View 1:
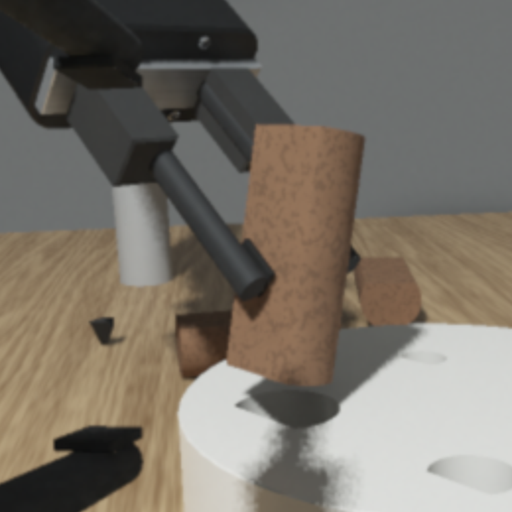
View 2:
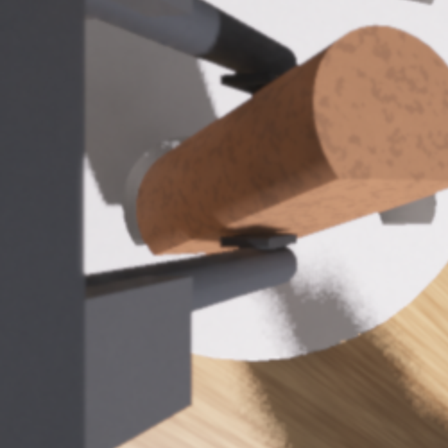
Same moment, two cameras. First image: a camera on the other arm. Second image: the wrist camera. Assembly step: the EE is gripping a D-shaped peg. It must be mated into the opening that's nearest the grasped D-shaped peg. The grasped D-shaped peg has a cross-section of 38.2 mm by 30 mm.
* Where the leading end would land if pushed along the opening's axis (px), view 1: x=279, y=409
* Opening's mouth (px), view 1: x=286, y=408
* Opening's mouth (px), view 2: x=191, y=204
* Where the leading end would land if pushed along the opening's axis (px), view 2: x=187, y=212
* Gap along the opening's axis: 13.4 mm
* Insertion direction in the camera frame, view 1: [0.02, 0.97, 0.23]
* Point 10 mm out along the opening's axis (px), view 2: x=207, y=204
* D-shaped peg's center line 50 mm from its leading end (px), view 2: x=305, y=167
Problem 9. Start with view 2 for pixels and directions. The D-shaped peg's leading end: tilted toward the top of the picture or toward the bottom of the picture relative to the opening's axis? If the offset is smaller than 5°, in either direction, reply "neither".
Down
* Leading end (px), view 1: x=278, y=373
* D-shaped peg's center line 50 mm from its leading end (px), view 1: x=296, y=231
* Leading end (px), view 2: x=208, y=213
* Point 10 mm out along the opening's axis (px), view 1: x=285, y=381
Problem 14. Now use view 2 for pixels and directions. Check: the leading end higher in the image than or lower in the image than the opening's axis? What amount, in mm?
Lower, 2.2 mm
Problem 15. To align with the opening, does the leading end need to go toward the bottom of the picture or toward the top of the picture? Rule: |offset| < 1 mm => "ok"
Up
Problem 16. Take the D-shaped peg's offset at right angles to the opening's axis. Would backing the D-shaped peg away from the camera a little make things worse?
No
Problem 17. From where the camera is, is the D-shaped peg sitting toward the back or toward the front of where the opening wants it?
front
